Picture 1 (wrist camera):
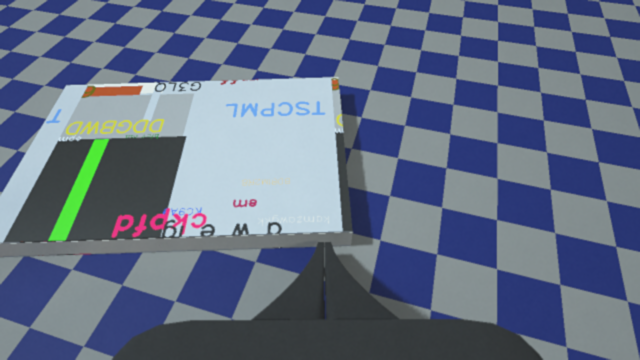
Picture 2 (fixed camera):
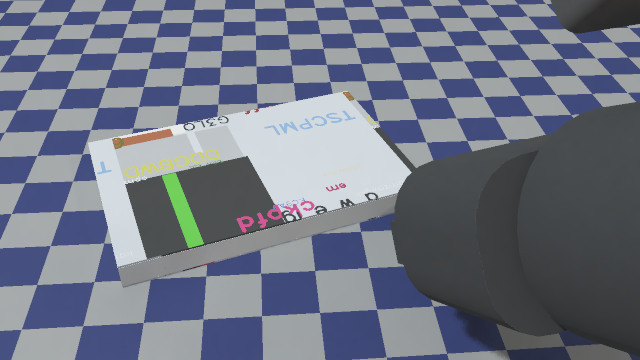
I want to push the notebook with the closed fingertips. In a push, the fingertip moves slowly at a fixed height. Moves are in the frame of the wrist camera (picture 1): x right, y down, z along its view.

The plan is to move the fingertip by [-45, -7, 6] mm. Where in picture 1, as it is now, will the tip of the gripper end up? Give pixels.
[218, 235]

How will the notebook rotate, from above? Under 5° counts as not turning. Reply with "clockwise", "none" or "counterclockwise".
none

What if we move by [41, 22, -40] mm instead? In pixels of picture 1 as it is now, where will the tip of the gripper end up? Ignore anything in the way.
[463, 354]

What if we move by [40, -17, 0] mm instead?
[422, 212]
